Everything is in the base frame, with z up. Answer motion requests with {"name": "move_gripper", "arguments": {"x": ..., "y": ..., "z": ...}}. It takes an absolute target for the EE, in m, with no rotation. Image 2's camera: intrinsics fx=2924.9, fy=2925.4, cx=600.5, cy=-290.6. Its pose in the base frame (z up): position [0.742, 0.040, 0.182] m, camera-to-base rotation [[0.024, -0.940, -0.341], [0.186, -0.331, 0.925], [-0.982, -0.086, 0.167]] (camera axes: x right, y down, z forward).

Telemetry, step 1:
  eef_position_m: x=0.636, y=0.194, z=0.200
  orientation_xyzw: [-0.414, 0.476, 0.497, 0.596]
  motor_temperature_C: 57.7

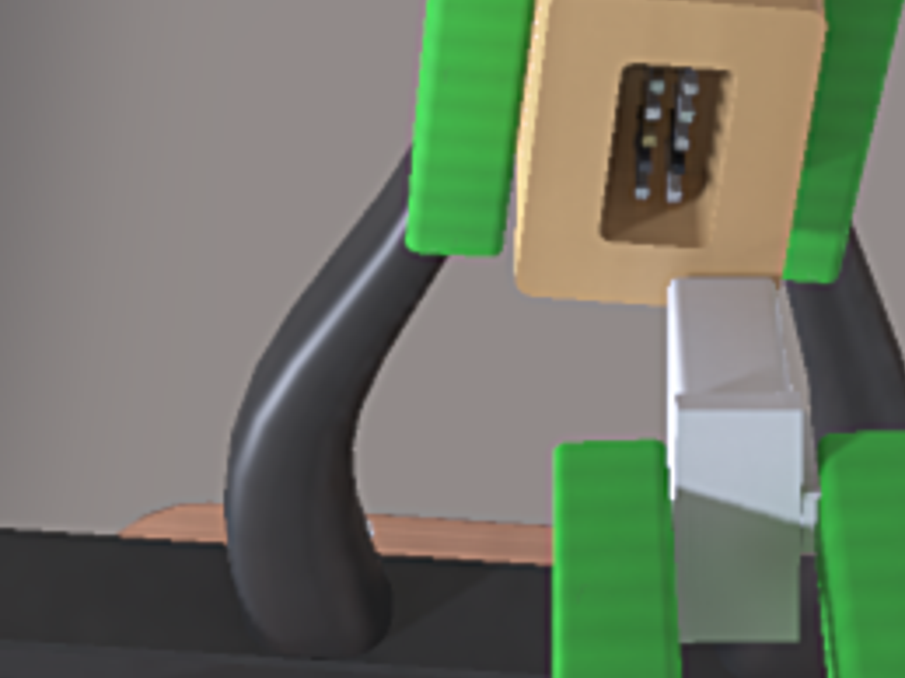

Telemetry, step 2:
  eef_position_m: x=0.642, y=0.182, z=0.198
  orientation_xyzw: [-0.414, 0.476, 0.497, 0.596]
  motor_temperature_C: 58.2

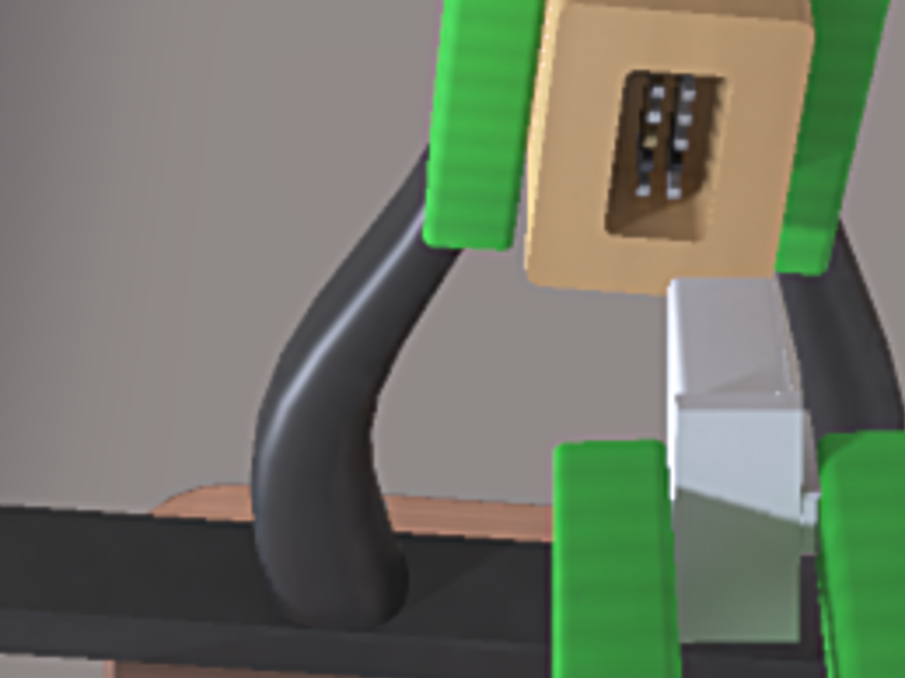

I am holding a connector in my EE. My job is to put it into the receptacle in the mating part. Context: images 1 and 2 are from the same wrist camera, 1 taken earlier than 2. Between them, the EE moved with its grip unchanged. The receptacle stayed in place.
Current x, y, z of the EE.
x=0.642, y=0.182, z=0.198
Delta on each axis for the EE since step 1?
x=0.006, y=-0.012, z=-0.002
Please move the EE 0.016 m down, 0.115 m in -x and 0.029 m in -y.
{"name": "move_gripper", "arguments": {"x": 0.527, "y": 0.153, "z": 0.182}}
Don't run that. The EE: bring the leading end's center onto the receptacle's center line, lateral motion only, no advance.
{"name": "move_gripper", "arguments": {"x": 0.648, "y": 0.180, "z": 0.201}}
